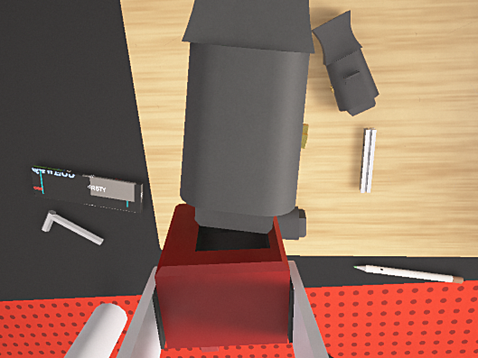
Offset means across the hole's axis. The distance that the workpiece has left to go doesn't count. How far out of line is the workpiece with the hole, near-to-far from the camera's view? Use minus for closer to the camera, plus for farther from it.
-2.8 mm
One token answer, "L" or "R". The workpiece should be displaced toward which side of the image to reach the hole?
L
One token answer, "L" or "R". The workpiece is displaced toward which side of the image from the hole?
R
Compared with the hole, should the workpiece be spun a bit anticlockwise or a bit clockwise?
anticlockwise
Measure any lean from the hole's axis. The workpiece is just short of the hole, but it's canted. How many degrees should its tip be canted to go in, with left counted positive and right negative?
-6°
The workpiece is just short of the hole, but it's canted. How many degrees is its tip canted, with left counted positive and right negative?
+6°
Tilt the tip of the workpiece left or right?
Right
